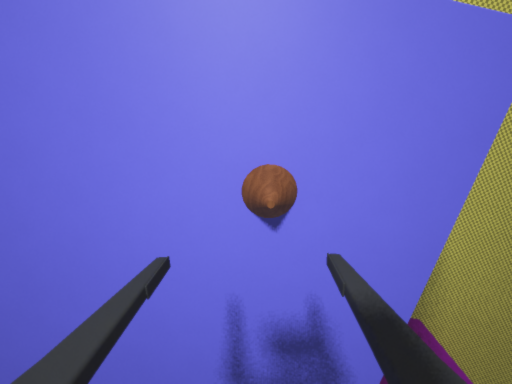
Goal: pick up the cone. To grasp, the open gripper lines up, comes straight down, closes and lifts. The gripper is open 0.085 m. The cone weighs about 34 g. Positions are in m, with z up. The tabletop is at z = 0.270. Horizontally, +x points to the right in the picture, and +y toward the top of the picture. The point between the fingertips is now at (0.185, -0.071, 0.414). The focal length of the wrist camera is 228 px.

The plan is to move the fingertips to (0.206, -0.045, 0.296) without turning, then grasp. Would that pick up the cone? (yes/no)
no

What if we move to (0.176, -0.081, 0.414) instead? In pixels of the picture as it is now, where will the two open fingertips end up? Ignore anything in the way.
(155, 277) and (308, 275)

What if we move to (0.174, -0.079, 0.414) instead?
(152, 274) and (305, 271)

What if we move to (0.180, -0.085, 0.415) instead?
(163, 285) and (316, 283)

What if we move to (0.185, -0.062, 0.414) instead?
(168, 247) and (327, 243)
